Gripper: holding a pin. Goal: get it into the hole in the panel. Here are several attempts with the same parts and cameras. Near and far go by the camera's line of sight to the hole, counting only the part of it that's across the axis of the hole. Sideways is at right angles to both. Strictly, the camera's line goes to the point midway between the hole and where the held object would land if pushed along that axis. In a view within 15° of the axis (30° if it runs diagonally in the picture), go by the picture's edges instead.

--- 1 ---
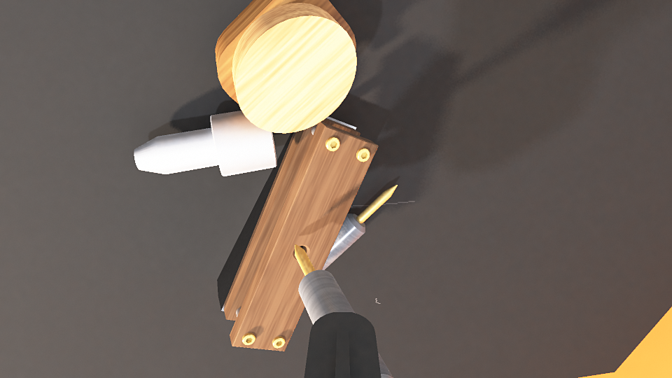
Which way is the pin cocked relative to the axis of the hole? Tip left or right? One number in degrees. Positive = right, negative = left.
1
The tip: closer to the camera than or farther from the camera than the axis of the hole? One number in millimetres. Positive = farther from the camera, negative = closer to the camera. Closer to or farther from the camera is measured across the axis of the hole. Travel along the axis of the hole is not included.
-8.0
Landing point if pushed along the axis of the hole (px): [292, 239]
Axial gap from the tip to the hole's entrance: 4.7 mm

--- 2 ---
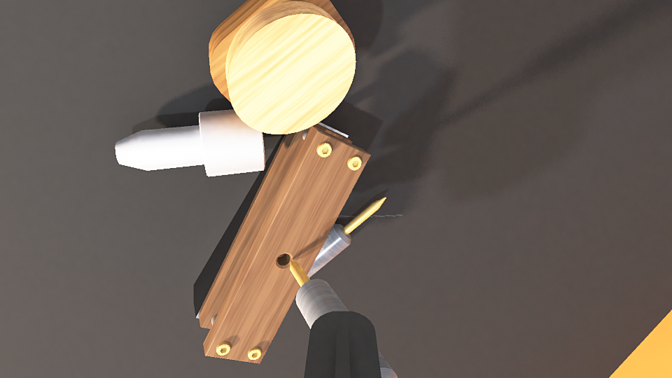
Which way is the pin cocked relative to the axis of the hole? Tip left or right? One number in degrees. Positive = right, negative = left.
-2
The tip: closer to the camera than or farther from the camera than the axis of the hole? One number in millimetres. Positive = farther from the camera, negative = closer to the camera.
1.3
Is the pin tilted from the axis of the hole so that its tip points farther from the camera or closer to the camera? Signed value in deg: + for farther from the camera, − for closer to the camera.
5
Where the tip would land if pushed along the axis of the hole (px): [290, 260]
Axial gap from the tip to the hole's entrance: 0.2 mm

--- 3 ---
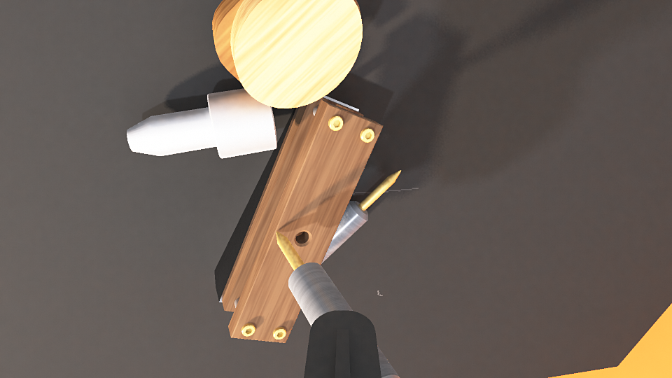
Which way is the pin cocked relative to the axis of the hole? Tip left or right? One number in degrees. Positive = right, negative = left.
-2
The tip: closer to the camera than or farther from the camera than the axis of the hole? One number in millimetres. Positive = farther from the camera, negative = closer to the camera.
-9.3
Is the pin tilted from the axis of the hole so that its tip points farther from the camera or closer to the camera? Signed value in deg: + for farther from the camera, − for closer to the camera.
-9
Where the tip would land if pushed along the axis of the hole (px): [276, 231]
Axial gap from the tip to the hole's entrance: 0.4 mm

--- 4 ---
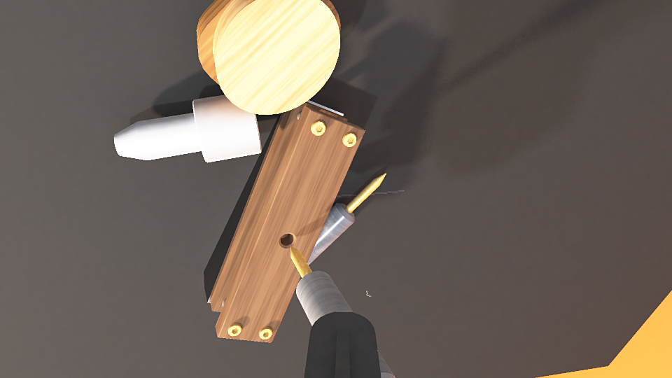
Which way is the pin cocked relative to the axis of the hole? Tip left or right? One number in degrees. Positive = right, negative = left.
0
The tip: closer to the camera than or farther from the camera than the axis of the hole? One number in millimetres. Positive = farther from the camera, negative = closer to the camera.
0.0
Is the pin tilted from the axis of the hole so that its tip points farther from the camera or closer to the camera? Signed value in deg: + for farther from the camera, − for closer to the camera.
0
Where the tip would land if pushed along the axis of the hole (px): [287, 240]
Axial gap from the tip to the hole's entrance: 5.3 mm

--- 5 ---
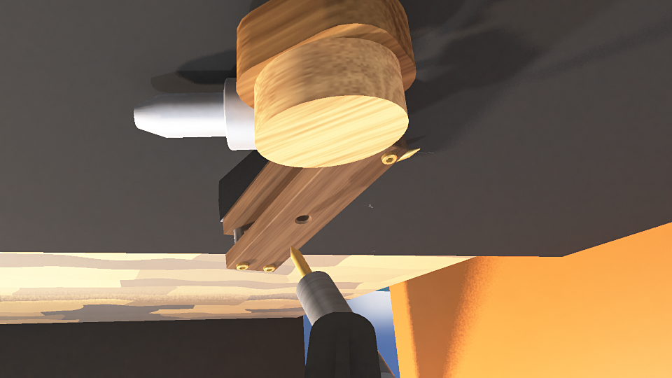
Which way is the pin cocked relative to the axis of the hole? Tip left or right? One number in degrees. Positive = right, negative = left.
-12
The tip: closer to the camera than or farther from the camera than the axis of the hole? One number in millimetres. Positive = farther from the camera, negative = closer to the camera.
-1.2
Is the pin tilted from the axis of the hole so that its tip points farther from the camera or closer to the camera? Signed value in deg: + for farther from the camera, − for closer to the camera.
32
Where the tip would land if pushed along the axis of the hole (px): [286, 221]
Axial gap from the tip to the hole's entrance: 11.9 mm

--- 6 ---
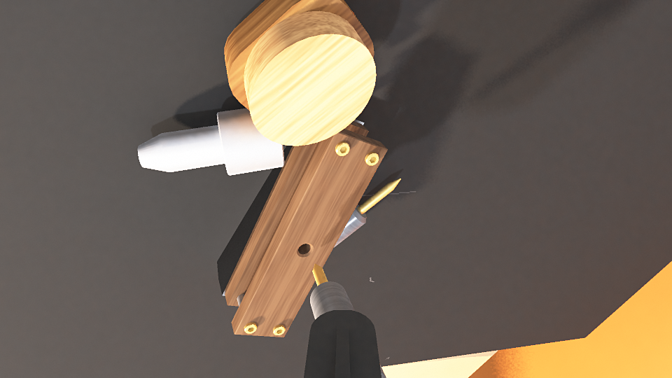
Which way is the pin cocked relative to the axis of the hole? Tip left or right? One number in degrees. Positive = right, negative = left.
3
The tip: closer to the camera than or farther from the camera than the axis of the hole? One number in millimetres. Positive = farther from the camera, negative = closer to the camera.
2.3
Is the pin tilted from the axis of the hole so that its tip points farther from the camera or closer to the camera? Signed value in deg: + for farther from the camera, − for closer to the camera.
19
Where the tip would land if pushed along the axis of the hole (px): [309, 252]
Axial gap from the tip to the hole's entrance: 7.9 mm

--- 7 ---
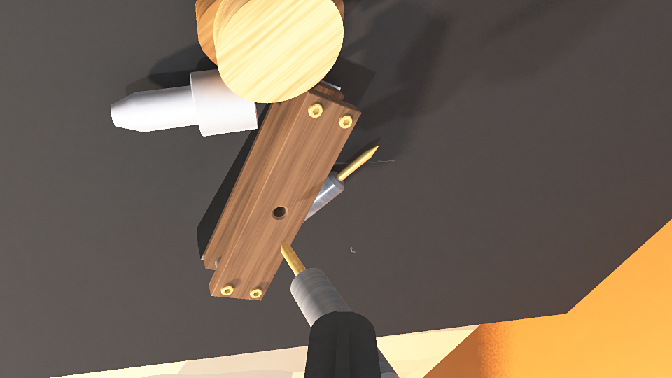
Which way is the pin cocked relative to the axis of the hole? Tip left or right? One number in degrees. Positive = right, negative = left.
-6
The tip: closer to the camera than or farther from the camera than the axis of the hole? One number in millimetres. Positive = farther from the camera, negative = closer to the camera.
-1.2
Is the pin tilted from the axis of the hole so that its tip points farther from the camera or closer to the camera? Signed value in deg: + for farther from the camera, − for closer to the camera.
6
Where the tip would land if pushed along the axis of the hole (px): [269, 215]
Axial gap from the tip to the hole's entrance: 18.4 mm
